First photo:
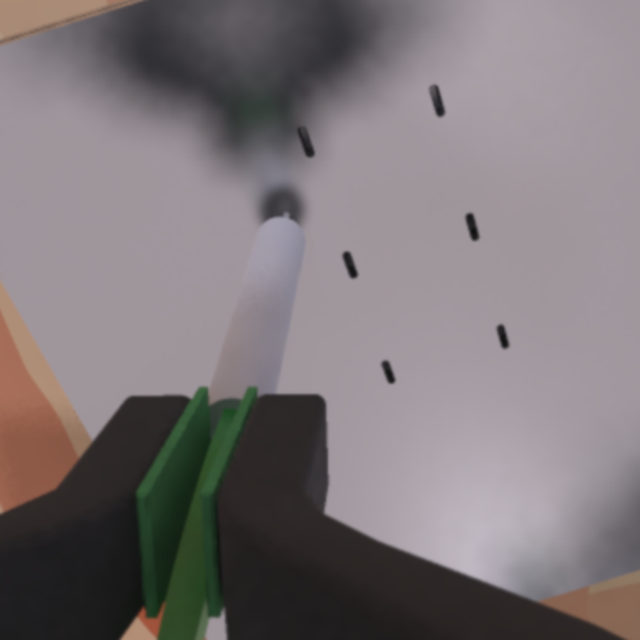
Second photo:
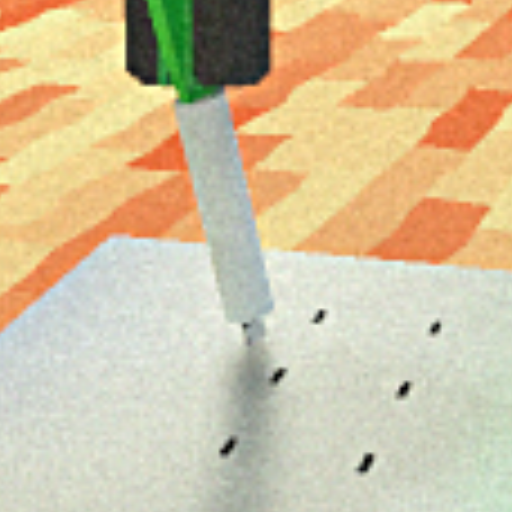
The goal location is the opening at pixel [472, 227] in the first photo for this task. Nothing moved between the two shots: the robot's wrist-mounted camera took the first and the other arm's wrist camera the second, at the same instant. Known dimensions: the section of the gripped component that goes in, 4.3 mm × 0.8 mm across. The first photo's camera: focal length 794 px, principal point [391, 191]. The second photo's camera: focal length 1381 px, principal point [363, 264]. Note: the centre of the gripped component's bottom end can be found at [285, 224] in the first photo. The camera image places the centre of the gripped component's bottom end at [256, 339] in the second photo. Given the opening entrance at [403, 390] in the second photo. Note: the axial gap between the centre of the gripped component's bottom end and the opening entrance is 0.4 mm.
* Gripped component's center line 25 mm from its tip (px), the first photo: [258, 332]
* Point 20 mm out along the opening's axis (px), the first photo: [504, 293]
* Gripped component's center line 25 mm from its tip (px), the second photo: [222, 193]
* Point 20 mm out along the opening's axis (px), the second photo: [402, 264]
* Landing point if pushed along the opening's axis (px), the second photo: [256, 342]
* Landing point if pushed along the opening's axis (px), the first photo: [285, 223]

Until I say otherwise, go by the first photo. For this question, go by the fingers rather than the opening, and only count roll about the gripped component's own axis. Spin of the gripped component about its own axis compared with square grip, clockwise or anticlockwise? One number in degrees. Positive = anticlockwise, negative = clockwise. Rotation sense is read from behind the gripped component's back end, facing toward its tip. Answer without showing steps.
-11

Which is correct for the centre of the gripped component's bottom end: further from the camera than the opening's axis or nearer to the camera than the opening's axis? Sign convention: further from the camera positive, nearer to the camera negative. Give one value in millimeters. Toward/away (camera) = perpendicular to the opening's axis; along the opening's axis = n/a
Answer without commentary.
-7.4

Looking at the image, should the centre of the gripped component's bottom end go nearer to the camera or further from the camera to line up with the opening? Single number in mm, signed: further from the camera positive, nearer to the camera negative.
7.4

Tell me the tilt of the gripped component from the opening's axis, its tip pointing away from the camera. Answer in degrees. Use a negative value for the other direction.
-4

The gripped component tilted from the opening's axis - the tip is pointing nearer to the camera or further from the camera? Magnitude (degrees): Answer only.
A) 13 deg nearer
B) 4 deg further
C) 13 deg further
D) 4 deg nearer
D

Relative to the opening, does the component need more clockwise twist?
No.

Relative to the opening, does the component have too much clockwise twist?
Yes.

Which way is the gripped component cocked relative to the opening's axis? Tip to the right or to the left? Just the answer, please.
Right

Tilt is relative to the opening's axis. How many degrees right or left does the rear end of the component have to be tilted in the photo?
8° right.

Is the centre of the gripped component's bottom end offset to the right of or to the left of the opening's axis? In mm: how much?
Left, 26.9 mm

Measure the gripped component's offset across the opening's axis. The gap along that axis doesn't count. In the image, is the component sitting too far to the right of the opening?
No

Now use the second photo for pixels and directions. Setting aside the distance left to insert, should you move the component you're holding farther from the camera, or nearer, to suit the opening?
Nearer

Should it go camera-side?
Yes.

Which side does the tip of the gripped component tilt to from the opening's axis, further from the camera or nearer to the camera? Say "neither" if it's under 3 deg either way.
neither
